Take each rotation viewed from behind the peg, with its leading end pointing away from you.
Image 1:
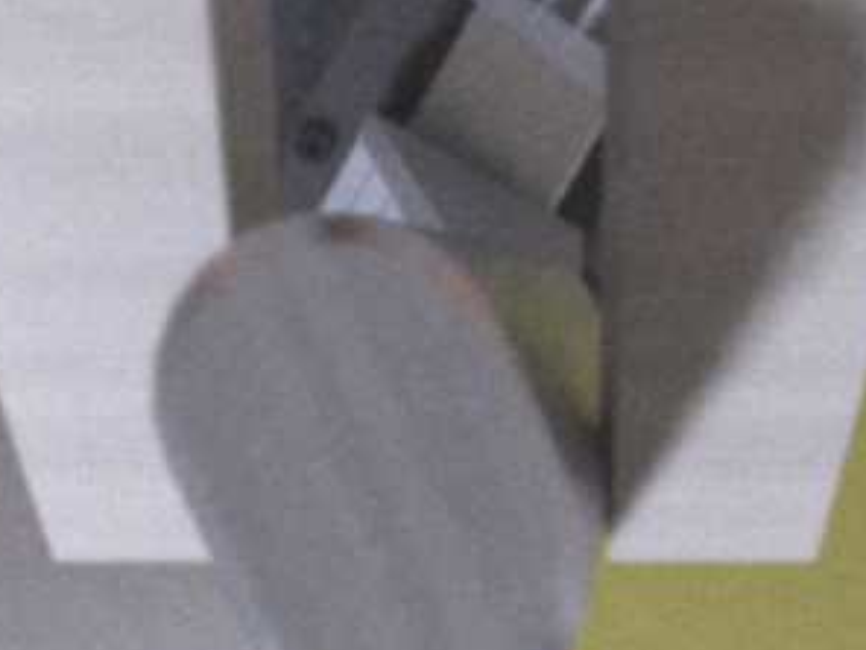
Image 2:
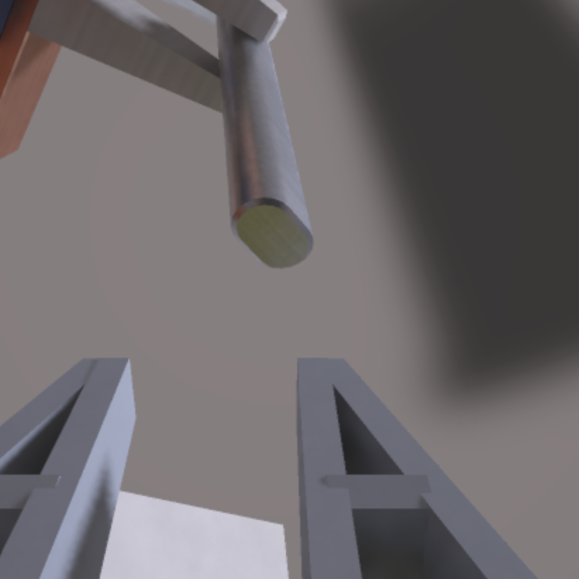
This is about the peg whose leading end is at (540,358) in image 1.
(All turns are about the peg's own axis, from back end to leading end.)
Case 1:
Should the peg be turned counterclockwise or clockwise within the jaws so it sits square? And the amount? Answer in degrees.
clockwise, 25°
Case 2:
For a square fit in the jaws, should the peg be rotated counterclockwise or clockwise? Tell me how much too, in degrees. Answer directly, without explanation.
clockwise, 25°
